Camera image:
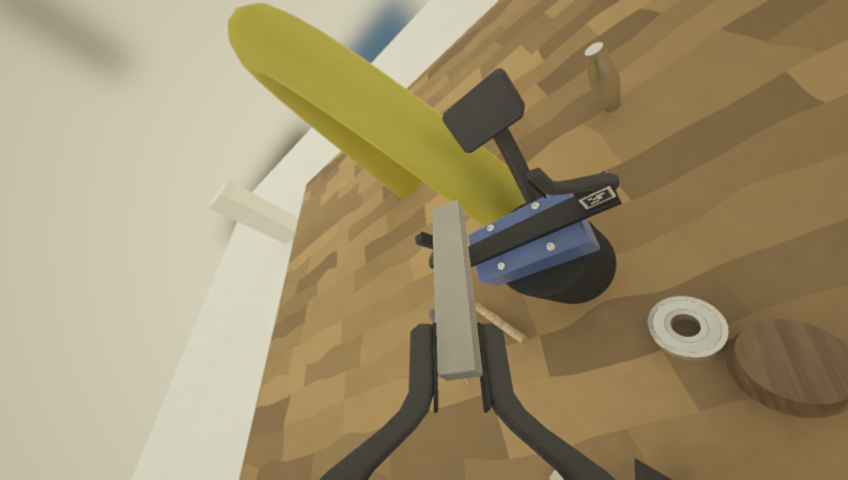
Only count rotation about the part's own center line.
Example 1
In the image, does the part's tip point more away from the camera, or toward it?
away

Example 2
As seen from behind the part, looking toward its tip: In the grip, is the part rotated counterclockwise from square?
yes

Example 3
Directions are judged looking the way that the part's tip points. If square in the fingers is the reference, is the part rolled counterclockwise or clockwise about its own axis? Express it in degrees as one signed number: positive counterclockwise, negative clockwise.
28

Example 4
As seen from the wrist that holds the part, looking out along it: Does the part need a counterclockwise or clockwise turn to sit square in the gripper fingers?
clockwise

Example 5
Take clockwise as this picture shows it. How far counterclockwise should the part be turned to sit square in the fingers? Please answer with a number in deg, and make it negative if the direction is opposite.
-28
